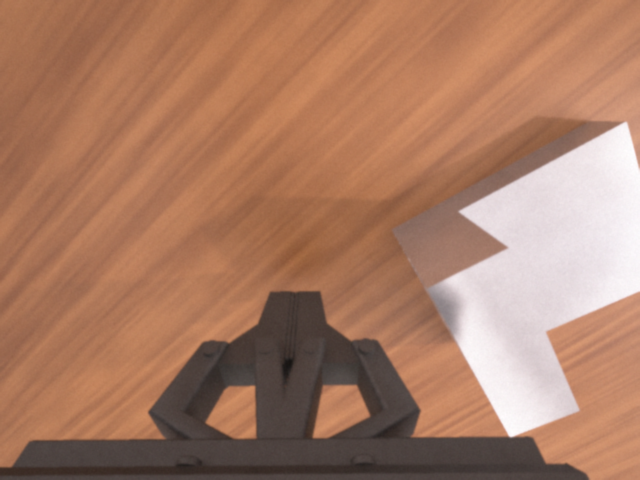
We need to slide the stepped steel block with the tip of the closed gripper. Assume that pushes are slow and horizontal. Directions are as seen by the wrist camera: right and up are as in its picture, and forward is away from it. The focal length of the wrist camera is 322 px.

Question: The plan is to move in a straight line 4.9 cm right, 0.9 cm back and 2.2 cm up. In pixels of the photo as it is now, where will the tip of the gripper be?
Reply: (447, 237)

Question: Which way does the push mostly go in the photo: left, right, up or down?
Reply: right

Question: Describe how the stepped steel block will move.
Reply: It slides, and turns clockwise by about 25° (seen from above).

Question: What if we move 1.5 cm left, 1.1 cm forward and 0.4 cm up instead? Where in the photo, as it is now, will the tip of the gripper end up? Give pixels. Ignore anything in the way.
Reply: (259, 285)

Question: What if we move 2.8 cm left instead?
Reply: (216, 302)

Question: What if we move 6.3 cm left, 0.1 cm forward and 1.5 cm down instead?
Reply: (117, 345)
